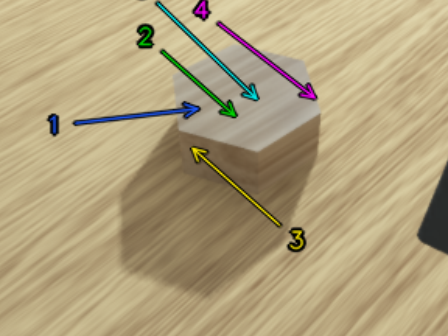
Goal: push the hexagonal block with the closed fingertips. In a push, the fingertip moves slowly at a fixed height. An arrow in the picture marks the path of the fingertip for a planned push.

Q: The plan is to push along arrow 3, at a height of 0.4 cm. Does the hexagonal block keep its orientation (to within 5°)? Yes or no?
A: No
